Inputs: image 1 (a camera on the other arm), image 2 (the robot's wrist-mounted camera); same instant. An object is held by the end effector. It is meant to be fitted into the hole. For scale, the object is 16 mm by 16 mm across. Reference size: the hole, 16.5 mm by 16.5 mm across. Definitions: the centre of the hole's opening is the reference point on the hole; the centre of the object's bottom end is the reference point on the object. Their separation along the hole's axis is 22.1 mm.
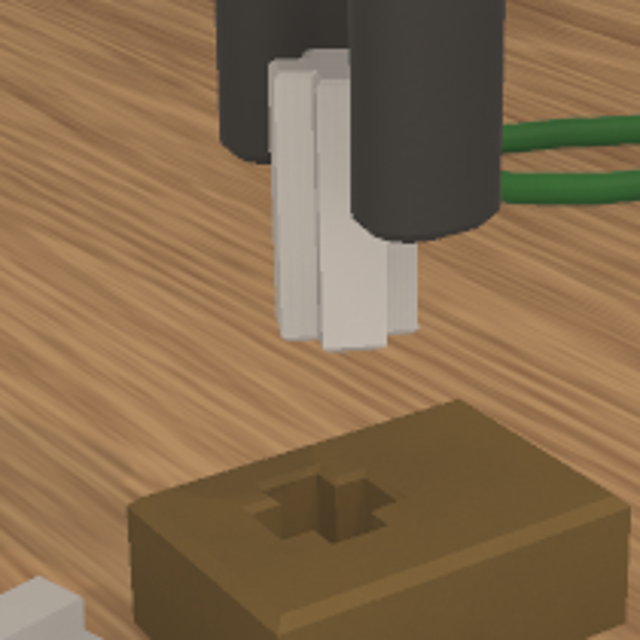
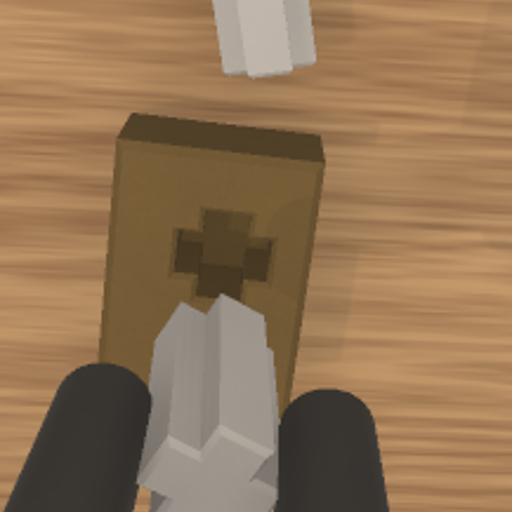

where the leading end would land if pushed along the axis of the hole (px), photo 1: (349, 493)
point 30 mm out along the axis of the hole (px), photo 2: (211, 348)
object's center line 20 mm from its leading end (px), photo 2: (212, 426)
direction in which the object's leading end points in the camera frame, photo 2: [-0.07, -0.30, 0.95]
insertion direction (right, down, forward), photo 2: [-0.02, -0.27, 0.96]
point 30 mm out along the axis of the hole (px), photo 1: (321, 275)
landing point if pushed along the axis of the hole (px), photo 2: (222, 277)

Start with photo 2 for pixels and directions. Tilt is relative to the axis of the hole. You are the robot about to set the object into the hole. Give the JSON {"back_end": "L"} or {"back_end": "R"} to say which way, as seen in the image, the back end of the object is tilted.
{"back_end": "R"}

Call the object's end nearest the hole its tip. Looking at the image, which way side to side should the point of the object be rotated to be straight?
Right

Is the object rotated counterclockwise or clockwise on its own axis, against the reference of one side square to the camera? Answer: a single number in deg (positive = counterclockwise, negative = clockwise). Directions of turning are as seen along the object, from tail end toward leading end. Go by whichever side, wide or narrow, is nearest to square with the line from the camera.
-30
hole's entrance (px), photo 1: (325, 502)
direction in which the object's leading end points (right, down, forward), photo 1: [0.00, 0.94, 0.35]

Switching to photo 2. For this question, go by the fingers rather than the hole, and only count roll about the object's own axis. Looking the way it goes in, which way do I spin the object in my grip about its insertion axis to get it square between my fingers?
Counterclockwise

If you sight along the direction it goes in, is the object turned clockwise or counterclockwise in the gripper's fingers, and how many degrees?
Clockwise, 26 degrees
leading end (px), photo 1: (346, 328)
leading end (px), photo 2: (214, 342)

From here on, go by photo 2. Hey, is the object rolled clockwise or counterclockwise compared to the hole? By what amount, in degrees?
26° clockwise
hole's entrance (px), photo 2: (222, 258)

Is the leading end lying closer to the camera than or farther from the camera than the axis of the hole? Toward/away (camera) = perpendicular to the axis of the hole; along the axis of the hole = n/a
farther

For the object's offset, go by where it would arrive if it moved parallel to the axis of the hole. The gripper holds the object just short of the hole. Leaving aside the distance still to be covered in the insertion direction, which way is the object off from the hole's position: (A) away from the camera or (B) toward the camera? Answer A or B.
A

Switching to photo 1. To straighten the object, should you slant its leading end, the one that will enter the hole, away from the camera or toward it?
away

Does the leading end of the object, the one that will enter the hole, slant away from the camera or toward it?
toward
